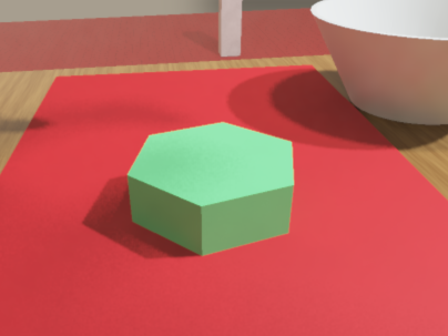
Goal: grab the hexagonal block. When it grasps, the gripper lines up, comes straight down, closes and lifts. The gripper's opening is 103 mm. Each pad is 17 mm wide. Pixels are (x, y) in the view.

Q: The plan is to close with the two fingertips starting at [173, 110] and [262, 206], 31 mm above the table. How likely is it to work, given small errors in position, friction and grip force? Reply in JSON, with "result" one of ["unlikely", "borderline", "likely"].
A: {"result": "unlikely"}
